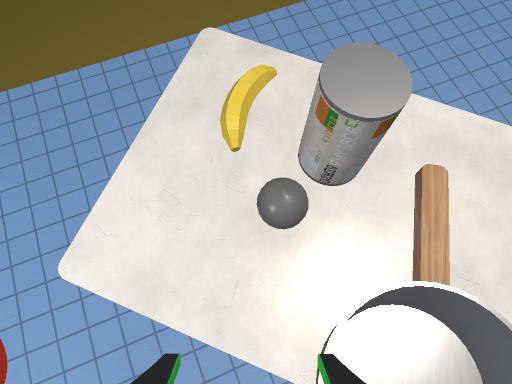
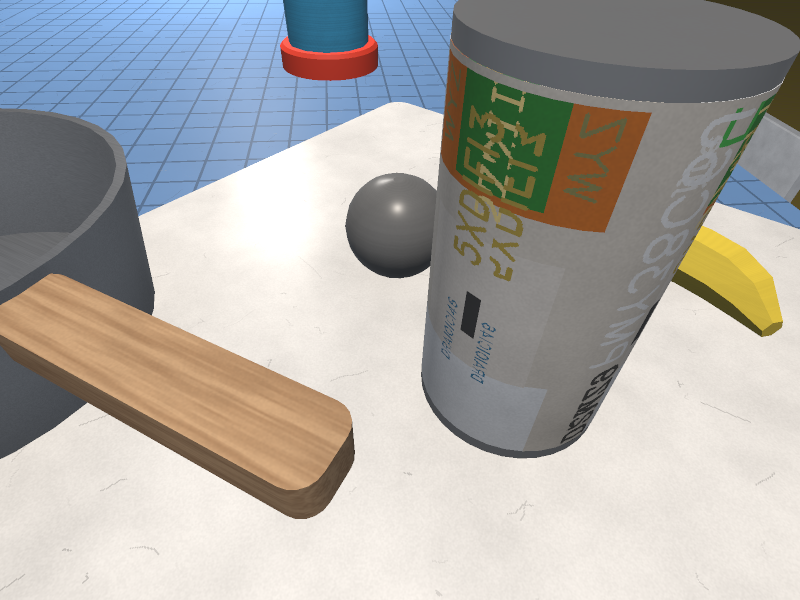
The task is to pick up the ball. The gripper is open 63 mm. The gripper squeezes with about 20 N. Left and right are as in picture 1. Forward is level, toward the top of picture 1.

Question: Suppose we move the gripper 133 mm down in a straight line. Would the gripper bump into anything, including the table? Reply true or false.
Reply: true
